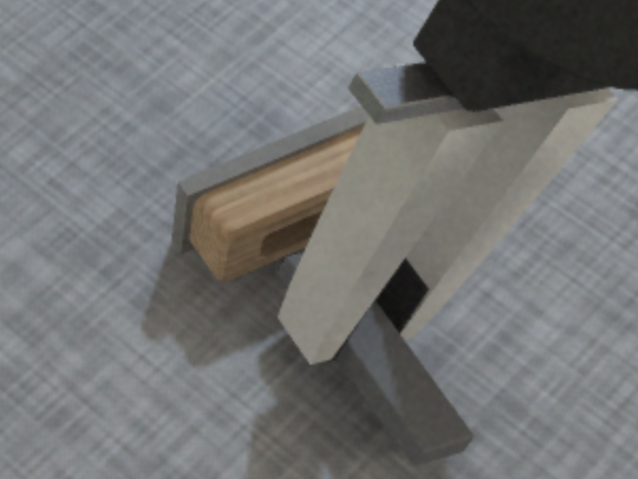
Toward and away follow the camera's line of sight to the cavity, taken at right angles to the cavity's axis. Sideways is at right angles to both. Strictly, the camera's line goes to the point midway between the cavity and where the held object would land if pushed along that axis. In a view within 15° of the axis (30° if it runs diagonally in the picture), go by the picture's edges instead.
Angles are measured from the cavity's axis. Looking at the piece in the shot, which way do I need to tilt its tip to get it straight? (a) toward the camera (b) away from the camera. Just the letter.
b
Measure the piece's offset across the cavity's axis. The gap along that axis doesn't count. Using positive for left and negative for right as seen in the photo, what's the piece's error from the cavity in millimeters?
+1.6 mm
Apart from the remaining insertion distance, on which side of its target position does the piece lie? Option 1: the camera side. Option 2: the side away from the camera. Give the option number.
1
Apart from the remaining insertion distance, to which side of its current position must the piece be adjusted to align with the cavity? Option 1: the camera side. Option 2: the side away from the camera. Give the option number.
2
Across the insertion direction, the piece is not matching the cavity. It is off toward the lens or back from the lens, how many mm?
Toward the lens, 3.5 mm.
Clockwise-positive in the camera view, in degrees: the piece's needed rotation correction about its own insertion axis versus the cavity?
-19.3°
